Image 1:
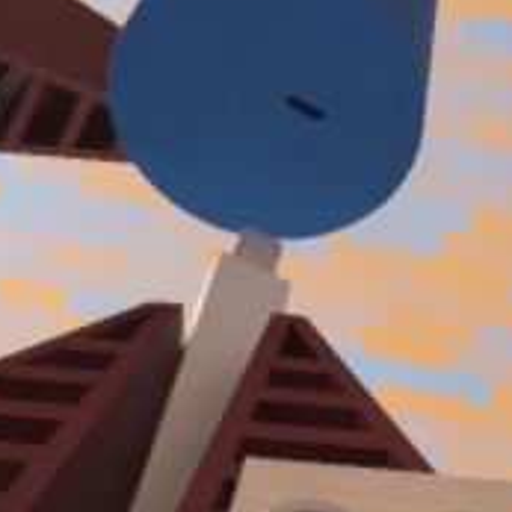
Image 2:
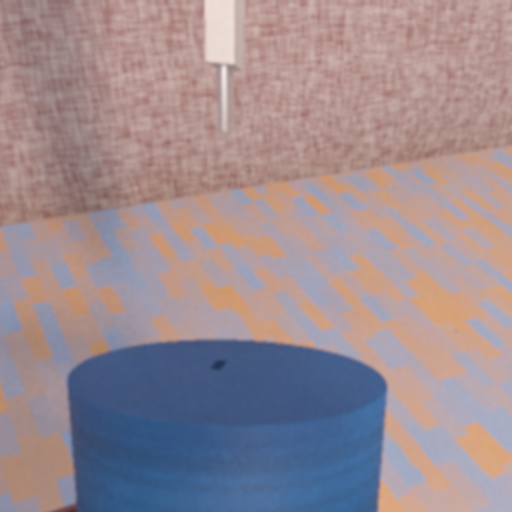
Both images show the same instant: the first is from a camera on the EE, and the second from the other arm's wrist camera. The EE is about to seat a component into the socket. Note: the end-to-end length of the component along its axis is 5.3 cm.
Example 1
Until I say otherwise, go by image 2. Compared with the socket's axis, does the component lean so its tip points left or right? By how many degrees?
0°
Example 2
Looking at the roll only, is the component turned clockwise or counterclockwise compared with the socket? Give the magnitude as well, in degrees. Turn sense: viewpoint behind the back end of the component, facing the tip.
counterclockwise, 1°
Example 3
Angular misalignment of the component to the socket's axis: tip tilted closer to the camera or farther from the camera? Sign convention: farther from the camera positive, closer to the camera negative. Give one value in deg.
0
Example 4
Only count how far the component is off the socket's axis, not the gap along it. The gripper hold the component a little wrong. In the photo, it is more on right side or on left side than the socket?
Right side
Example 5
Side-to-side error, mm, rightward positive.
1.0 mm
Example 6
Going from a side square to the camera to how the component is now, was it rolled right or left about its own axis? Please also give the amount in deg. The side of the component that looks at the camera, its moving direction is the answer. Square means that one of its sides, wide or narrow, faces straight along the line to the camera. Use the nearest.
left, 10°
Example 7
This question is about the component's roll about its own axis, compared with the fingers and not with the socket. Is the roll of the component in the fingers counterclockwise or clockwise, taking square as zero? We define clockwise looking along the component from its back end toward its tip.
clockwise
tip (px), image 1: (261, 238)
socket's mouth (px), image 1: (305, 108)
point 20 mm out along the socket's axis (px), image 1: (281, 191)
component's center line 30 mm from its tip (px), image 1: (203, 434)
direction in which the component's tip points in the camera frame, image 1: [0.01, -0.55, 0.83]
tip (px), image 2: (225, 133)
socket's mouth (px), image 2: (218, 364)
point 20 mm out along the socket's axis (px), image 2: (217, 206)
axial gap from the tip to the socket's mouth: 28.4 mm
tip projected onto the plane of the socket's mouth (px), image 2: (226, 366)
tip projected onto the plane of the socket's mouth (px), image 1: (299, 113)
